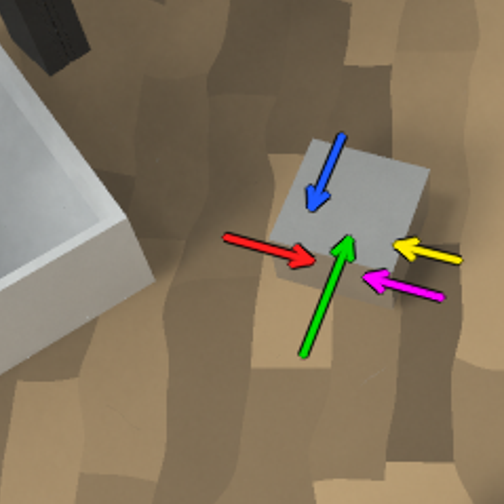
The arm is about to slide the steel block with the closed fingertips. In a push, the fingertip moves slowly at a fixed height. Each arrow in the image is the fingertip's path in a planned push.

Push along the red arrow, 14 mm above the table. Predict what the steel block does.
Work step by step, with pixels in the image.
The push goes from (226, 237) to (310, 260).
In the image, it goes mostly right.
The center of mass is at (352, 224).
The push's line passes below the center of mass.
Pushing right, below the center of mass, turns it counterclockwise.
Answer: It slides, and turns counterclockwise by about 35° (seen from above).
